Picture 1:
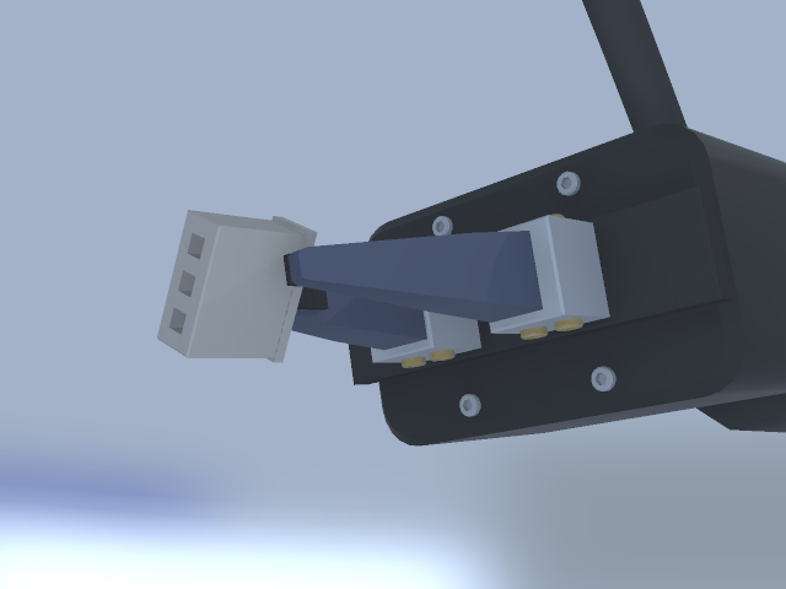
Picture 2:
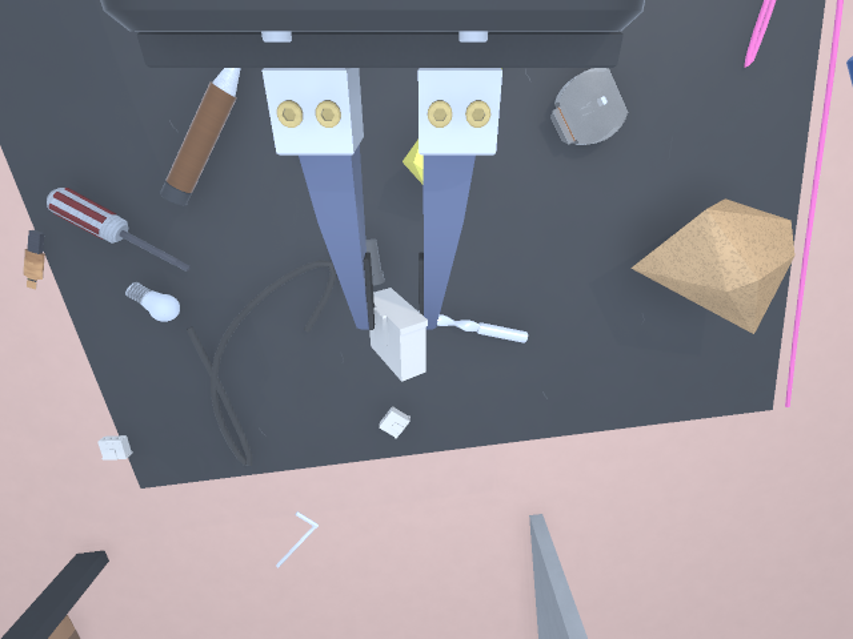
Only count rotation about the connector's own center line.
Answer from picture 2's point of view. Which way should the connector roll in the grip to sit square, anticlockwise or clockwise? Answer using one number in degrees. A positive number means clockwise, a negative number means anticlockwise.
32
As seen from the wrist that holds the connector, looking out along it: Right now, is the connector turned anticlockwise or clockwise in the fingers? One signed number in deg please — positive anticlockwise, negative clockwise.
32
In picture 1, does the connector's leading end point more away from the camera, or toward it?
toward
